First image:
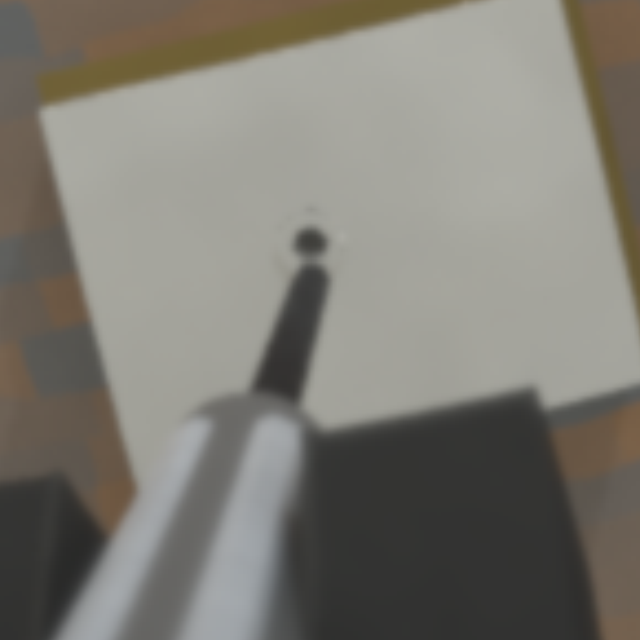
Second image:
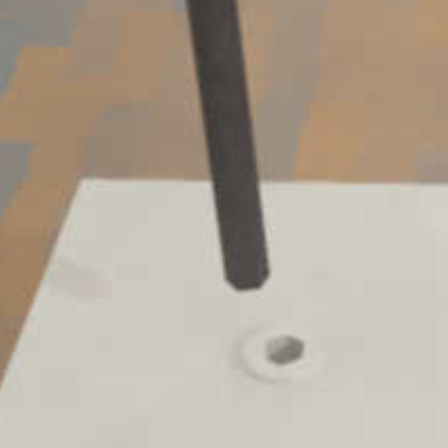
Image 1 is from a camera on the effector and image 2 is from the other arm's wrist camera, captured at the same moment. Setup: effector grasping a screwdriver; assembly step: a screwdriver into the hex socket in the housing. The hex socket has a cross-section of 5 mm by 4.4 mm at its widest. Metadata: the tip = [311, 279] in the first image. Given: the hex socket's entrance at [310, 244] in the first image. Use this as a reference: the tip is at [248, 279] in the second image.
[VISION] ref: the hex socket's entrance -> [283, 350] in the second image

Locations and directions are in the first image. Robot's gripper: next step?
Twist the screwdriver 18° counterclockwise, as seen from its back end. Move the screwdriver 0.8 mm left and 2.7 mm toward the top of the picture. Then slide it straight in.
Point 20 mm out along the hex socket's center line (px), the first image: [299, 272]
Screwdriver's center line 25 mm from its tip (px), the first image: [298, 322]
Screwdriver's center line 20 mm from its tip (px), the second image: [227, 125]
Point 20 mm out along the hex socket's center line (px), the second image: [265, 204]
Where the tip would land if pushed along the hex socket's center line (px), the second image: [257, 350]
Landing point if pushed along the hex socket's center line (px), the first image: [316, 264]
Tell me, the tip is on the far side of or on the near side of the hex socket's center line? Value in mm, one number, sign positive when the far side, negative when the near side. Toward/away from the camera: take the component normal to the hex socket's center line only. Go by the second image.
0.6
